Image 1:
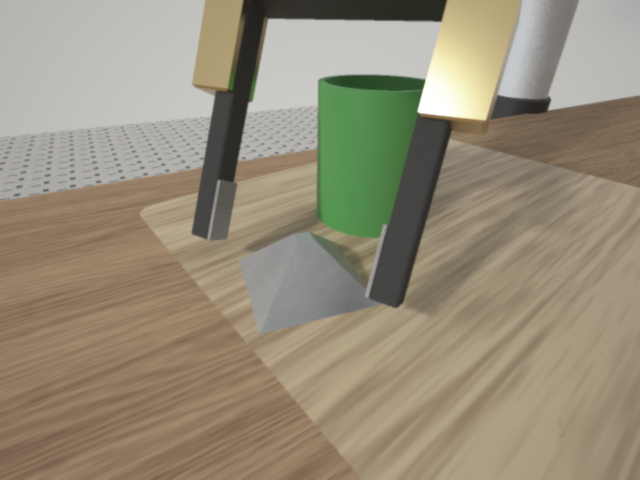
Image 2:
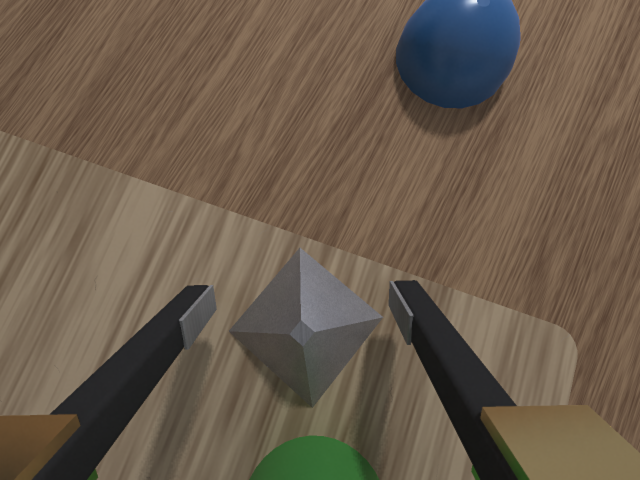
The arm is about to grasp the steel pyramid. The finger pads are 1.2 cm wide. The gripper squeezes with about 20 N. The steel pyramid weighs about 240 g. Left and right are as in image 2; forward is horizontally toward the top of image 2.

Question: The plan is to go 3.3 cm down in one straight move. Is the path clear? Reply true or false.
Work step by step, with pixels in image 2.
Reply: Path of the gripper's tip: (301, 295) to (306, 292)
Height above the table: 1.9 cm to -1.4 cm
After 1.8 cm, a finger hits the table at (382, 302).
Answer: false
